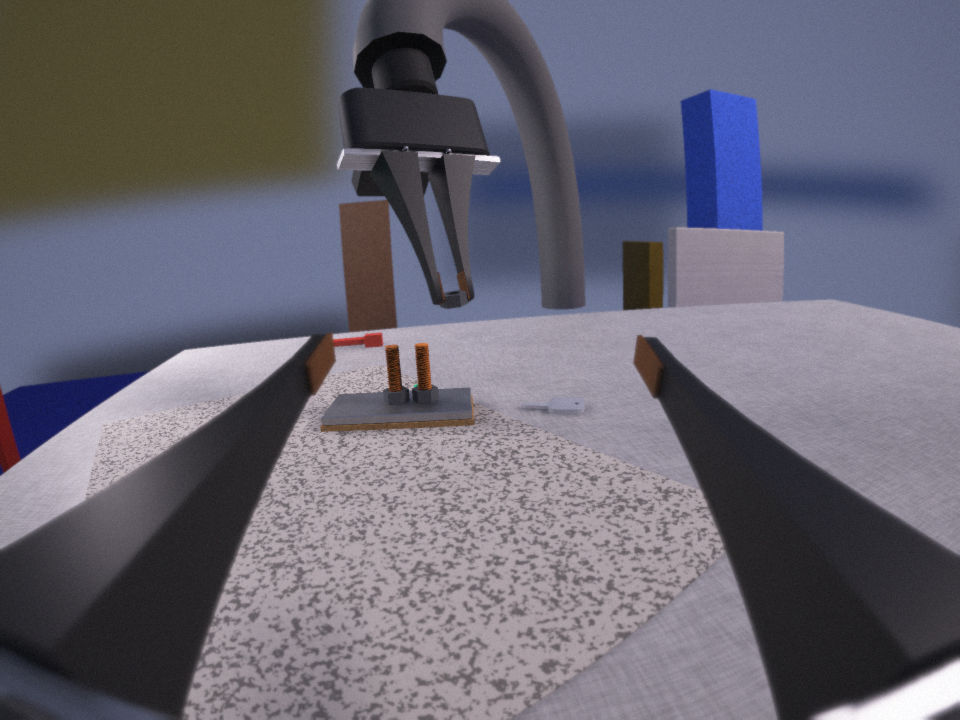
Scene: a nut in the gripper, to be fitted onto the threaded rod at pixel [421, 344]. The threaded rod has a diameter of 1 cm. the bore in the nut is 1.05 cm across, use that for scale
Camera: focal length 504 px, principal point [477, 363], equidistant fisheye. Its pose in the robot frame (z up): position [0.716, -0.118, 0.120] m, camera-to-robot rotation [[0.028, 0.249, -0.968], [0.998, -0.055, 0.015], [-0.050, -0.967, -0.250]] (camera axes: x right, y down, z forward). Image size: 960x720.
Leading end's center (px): [454, 305]
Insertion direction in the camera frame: [0.05, 0.97, 0.25]
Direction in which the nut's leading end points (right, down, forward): [0.13, 0.94, 0.32]
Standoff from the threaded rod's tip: 25.4 mm
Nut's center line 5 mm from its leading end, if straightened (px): [453, 298]
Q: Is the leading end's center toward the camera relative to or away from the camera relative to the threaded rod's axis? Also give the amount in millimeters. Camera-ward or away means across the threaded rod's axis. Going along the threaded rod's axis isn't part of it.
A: Hard to tell from this view: probably between 8.0 mm toward and 6.0 mm away. I'd look again from closer, or from another side.
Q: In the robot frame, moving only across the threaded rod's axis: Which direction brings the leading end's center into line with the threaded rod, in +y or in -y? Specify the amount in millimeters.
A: -y, 23.9 mm
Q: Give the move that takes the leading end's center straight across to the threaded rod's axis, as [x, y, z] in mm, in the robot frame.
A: [-1.6, -23.9, 0.0]
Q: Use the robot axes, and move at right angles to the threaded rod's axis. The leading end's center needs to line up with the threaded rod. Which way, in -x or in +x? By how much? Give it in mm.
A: Hard to tell from this view: probably between 4.0 mm -x and 9.0 mm +x. A closer look or another angle would help.
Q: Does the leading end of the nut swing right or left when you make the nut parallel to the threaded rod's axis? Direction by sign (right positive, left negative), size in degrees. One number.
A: -5
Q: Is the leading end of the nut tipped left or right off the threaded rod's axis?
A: Right
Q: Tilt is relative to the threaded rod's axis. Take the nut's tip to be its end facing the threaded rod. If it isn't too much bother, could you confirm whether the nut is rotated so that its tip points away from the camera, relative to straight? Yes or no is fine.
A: Yes
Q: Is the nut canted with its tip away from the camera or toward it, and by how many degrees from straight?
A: Tip away from the camera, 4°
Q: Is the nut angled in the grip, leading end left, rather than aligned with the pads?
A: No
